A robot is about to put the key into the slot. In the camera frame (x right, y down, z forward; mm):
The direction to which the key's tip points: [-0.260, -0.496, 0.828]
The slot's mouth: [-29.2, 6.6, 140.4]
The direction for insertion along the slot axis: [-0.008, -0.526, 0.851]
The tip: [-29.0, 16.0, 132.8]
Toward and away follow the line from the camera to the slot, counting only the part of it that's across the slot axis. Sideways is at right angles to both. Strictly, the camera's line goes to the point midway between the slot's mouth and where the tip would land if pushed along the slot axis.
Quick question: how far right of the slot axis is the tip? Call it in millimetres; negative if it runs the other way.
1.5

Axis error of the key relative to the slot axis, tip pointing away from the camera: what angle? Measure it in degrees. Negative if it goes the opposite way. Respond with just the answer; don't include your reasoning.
6

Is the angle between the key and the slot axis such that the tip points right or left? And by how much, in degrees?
14 degrees left

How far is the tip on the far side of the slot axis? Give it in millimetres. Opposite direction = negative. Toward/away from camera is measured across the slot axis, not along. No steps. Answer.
3.8
